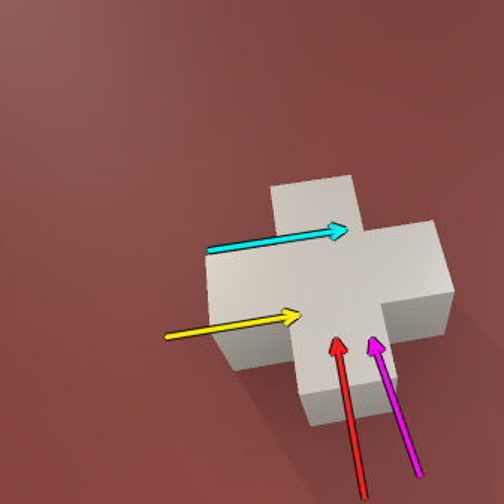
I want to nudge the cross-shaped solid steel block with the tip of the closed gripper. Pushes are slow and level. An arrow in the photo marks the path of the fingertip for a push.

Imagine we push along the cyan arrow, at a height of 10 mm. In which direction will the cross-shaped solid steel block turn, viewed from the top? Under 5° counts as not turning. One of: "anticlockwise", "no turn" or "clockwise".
clockwise
